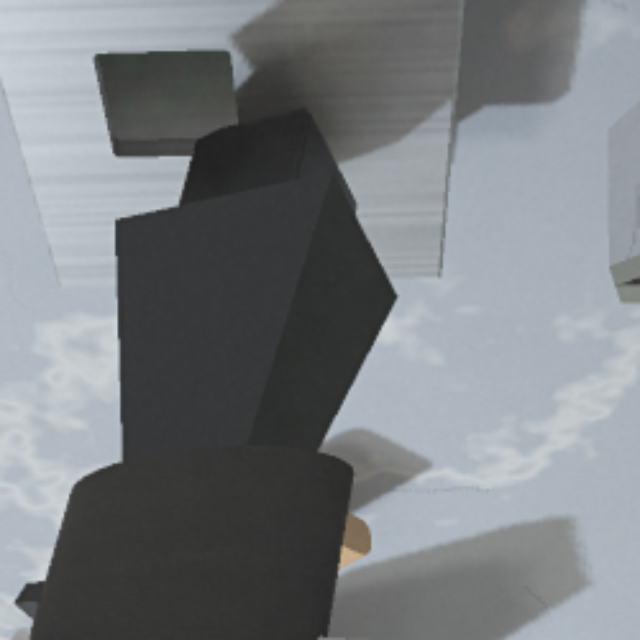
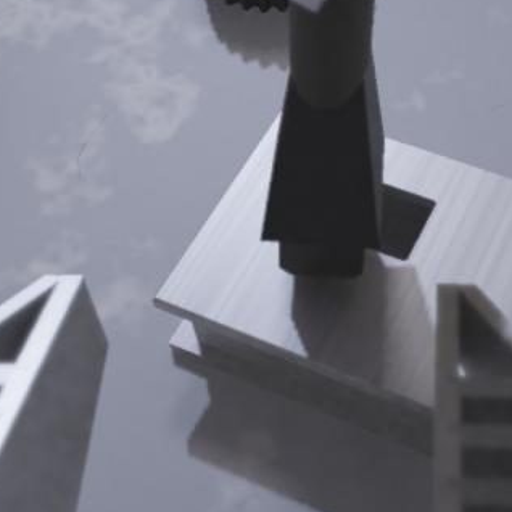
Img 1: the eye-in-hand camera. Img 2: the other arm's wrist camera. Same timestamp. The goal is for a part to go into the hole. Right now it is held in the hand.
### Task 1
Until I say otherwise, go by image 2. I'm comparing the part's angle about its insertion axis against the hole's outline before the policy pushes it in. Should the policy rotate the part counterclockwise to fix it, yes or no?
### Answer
No.
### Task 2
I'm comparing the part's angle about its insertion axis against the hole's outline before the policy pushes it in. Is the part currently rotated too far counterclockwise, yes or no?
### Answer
Yes.
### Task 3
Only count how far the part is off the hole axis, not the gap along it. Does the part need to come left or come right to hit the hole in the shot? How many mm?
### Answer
Right, 8.7 mm
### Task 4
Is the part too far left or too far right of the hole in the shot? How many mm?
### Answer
Left, 8.7 mm
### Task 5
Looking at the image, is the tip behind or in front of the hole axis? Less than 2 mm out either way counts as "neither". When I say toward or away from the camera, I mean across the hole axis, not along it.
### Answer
in front
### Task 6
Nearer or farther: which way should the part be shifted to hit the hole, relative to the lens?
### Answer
Farther
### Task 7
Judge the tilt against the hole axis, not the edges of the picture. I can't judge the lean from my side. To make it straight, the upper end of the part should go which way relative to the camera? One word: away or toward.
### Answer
toward
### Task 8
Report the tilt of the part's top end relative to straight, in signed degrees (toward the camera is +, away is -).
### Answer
-8°
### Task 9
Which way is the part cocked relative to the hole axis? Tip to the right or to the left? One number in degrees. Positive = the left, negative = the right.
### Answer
5
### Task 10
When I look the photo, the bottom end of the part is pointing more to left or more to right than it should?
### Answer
left
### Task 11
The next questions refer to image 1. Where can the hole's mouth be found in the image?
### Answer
(169, 106)
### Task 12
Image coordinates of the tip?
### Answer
(281, 156)
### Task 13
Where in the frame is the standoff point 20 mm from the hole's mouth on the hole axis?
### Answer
(159, 289)
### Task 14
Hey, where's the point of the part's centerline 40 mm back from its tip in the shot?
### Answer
(192, 548)
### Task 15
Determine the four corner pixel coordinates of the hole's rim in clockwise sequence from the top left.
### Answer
(91, 53), (230, 49), (241, 154), (114, 158)
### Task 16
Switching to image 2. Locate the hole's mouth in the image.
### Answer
(385, 218)
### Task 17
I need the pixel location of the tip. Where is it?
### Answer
(323, 252)
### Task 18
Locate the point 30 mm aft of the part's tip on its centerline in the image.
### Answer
(329, 73)
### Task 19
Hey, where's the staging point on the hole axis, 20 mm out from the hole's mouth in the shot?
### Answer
(383, 122)
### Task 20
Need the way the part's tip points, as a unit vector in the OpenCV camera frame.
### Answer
[-0.07, 0.69, 0.72]
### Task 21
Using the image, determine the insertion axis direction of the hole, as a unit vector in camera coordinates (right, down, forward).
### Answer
[0.01, 0.58, 0.81]
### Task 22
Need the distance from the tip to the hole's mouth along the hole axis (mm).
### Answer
1.1 mm
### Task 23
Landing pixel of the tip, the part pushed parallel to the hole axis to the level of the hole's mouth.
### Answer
(324, 256)
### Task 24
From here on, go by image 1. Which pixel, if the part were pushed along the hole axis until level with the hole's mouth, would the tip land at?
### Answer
(281, 147)
